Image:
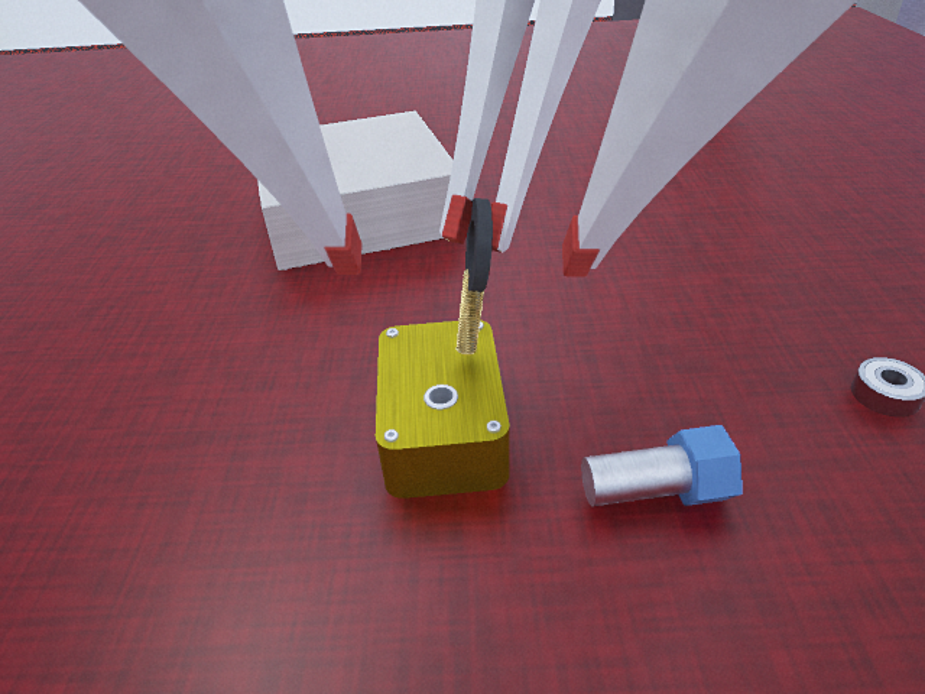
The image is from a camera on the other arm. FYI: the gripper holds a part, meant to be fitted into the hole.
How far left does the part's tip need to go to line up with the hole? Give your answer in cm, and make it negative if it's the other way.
1.06

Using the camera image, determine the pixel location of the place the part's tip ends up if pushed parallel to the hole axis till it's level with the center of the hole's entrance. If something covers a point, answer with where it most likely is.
(466, 356)

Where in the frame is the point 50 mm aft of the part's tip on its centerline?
(480, 226)

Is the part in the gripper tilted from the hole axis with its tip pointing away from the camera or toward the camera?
toward

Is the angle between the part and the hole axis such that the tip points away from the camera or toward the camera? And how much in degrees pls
toward, 5°

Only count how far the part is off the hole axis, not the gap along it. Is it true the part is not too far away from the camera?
No

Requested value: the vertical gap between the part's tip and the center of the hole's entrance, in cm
0.34 cm

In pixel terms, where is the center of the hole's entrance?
(440, 395)

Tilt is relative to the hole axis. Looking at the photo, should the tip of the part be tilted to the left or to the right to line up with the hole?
To the right.

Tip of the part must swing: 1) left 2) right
2

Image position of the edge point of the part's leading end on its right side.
(476, 350)
